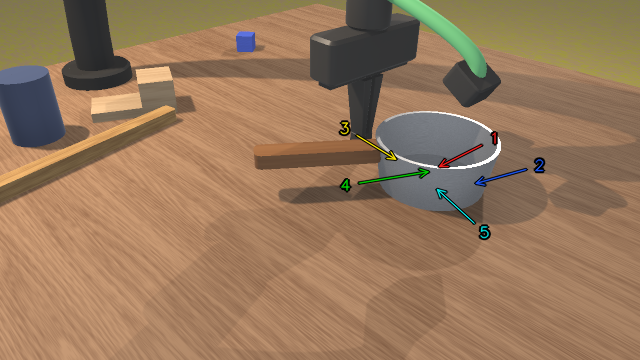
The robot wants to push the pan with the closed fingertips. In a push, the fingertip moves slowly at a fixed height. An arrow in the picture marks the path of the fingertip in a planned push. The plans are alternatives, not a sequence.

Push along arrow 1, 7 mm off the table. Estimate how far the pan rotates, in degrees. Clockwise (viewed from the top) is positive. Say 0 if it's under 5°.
0

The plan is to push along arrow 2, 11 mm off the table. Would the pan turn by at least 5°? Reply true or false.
true
